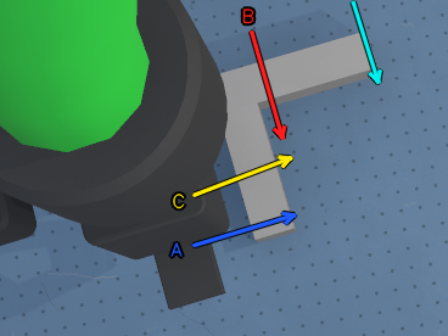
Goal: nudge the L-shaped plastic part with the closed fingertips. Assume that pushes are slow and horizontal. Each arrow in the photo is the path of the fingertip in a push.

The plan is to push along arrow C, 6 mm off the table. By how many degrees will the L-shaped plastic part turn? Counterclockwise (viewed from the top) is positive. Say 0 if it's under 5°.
16
